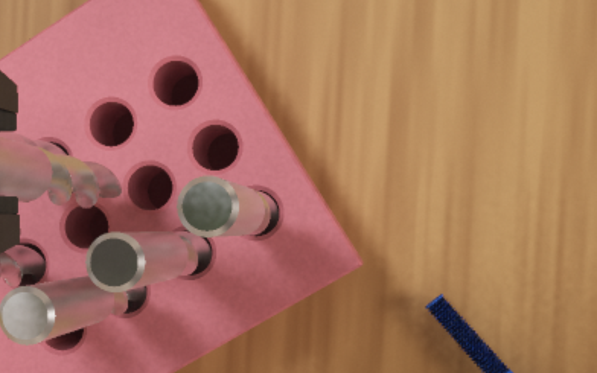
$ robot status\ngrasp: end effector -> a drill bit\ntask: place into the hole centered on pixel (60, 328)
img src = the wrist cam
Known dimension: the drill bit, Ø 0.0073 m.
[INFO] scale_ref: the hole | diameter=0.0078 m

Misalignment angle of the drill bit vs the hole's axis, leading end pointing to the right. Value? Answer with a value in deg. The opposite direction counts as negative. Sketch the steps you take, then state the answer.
Leading end at [100, 187]
50 mm back along its center line: [20, 172]
If it were straight, that would be at [18, 174]
The difference has a component of 2.1 px to the right
At about 7.8 px/mm, that's 2.1 / 7.8 = 0.3 mm
Its rear end leans asin(0.3 / 50) = 0° that way
=> 0
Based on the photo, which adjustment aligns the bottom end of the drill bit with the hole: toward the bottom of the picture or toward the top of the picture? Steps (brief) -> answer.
Leading end at [100, 187], hole at [60, 328]
Gap along the axis ≈ 13.2 mm
Pushed straight in, it lands at [116, 189]
Its miss has a component of 139.6 px toward the top of the picture
Scale that way ≈ 5.8 px/mm
Offset = 139.6 / 5.8 = 24.1 mm
=> down
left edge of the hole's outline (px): [39, 328]
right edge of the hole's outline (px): [82, 329]
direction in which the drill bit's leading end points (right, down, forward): [0.29, 0.01, 0.96]
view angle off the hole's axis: 14 degrees
